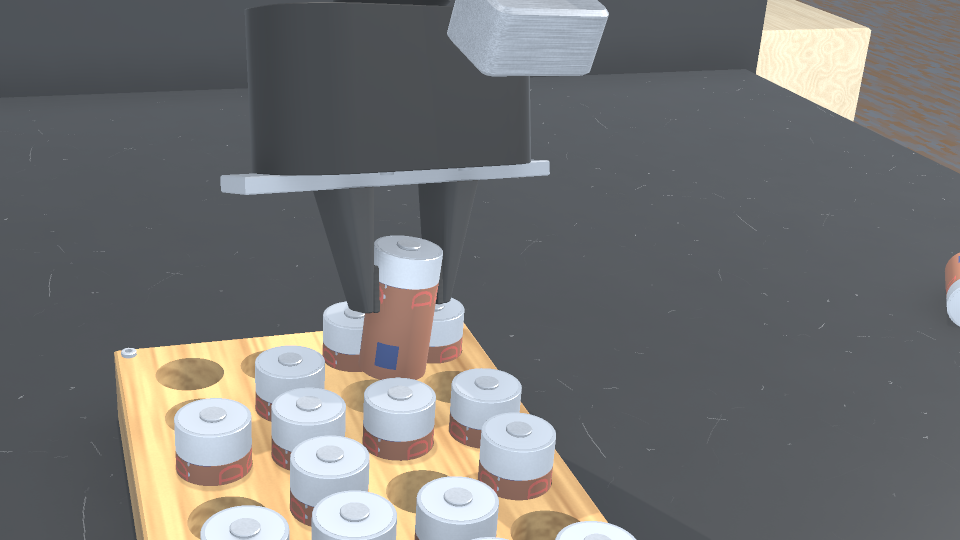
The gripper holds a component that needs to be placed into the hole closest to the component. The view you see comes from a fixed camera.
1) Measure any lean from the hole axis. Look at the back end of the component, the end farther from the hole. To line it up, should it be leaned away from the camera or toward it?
Toward it
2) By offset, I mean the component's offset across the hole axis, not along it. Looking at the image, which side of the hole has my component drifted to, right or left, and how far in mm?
Right, 6.2 mm
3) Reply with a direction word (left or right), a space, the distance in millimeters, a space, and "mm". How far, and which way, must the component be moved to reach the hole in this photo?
left 6.2 mm
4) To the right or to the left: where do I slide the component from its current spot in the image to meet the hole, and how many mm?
To the left, 6.2 mm
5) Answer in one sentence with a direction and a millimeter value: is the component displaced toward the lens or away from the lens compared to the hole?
It is displaced 1.3 mm toward the lens.
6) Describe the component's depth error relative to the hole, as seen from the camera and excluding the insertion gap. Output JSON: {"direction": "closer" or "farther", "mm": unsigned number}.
{"direction": "closer", "mm": 1.3}
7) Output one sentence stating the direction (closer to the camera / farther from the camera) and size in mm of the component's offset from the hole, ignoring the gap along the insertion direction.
The component is 1.3 mm closer to the camera.
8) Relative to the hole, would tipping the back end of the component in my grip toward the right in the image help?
No
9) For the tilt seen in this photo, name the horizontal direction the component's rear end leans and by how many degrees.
Right, 5.1°
